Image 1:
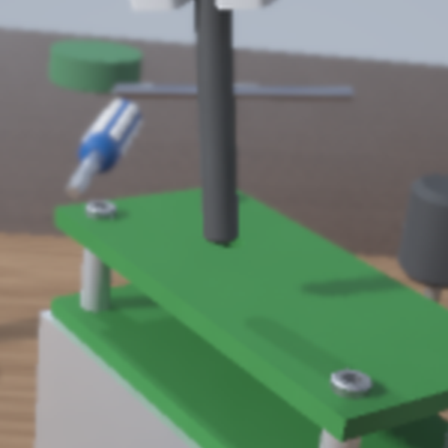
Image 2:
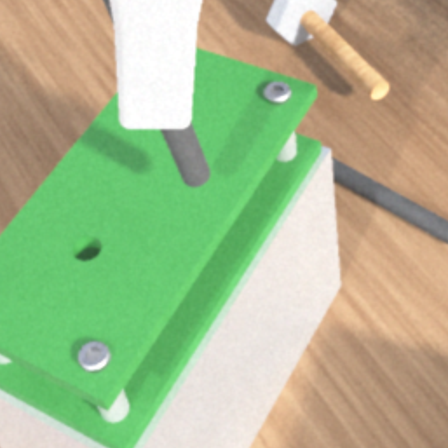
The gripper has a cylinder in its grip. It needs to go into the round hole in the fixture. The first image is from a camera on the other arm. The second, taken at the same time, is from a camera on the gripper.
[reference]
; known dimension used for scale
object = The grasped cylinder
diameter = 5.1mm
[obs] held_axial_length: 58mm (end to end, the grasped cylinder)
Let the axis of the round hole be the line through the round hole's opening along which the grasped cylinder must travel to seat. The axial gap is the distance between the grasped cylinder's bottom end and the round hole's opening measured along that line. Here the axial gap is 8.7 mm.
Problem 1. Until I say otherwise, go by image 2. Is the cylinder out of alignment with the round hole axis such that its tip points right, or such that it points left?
Right
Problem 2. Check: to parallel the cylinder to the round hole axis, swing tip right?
No
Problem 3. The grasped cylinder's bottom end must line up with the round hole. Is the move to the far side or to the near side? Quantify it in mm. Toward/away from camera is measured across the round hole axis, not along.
Near side, 1.8 mm
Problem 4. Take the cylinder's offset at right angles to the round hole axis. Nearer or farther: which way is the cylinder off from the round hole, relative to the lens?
Farther
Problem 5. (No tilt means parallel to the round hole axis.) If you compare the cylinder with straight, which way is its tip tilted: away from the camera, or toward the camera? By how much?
Away from the camera, 9.4 degrees
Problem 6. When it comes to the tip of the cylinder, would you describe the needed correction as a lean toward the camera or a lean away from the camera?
Toward
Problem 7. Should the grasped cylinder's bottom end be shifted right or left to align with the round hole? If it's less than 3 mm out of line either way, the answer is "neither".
Left
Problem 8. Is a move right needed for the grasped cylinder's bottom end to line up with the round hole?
No
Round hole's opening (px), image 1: (228, 241)
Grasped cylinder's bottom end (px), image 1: (221, 240)
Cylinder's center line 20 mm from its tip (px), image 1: (216, 94)
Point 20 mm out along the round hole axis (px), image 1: (242, 120)
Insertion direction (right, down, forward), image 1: [-0.10, 0.89, 0.44]
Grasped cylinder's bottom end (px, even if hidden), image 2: (196, 175)
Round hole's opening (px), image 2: (86, 248)
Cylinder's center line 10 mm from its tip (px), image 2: (184, 147)
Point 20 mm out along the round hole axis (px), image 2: (61, 176)
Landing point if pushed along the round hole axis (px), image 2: (203, 206)
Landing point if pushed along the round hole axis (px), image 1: (215, 296)
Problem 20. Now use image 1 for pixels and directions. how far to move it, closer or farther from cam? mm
farther, 21.8 mm
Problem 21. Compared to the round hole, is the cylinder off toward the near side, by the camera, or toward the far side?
Toward the near side, 21.8 mm.
